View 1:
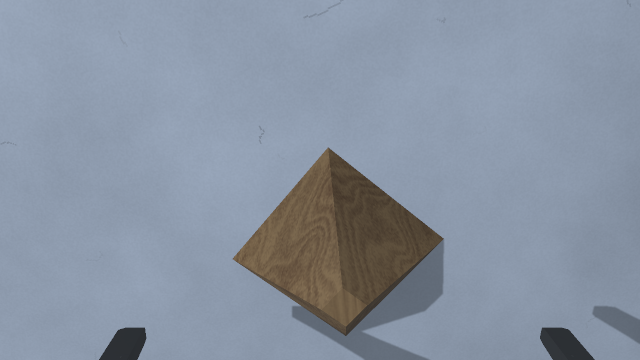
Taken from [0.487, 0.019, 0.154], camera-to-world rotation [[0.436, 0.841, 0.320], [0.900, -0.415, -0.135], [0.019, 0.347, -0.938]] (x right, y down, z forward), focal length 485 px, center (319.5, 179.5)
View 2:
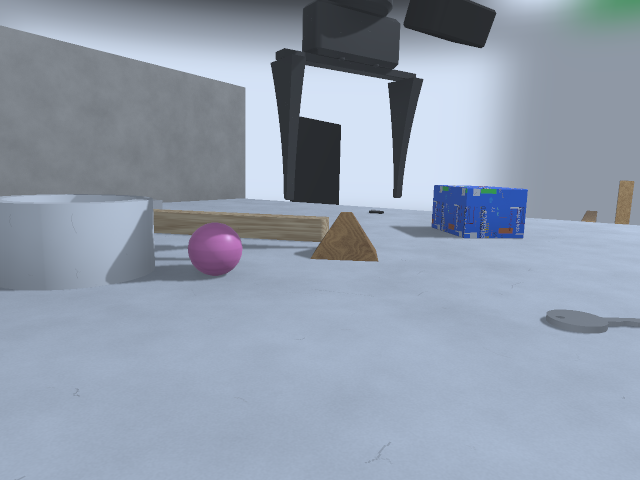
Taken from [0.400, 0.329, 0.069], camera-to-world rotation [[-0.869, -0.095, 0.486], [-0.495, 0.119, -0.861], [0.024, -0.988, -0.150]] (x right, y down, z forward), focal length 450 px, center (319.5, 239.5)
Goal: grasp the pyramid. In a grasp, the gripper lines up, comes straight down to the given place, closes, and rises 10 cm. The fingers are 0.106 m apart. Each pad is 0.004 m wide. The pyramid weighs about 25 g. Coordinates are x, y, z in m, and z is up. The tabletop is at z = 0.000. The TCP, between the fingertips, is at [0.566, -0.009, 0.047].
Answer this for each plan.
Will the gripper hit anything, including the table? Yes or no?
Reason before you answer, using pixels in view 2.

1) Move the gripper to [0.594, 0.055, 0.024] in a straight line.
Path of the gripper's tip: [347, 198] to [274, 230]
Height above the table: 0.047 m to 0.024 m
After 0.049 m, a finger hits the pyramid at [354, 216].
Answer: Yes
